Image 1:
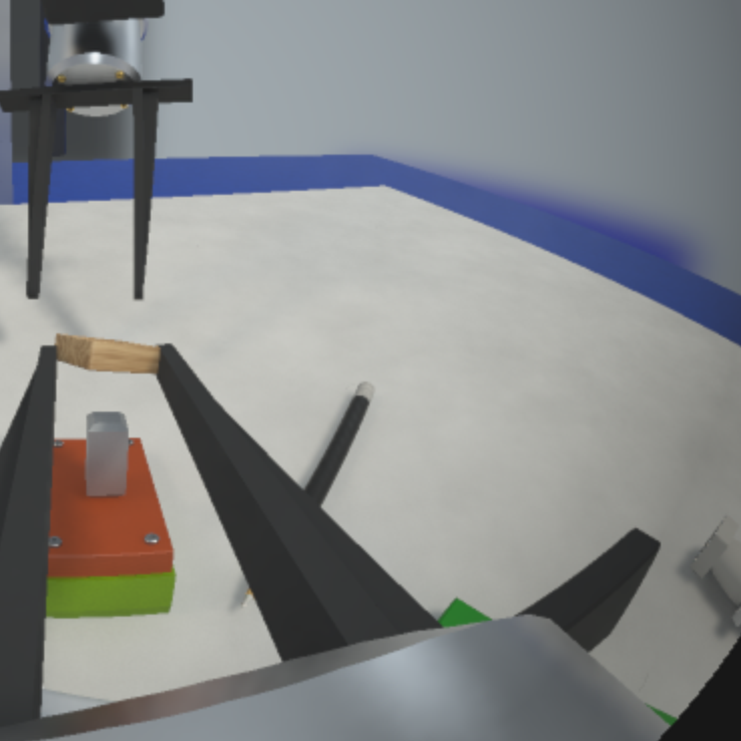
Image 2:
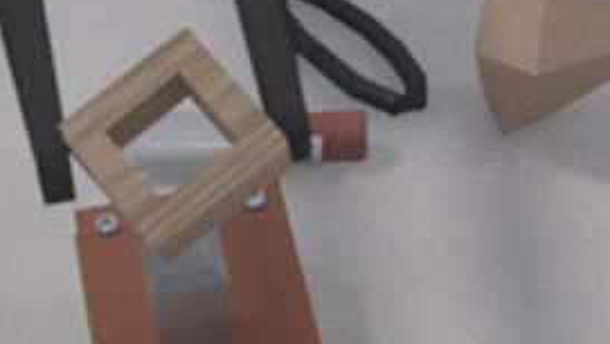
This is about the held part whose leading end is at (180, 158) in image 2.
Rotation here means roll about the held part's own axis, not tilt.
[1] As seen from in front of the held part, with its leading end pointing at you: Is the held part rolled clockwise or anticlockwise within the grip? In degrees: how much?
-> Clockwise, 27 degrees
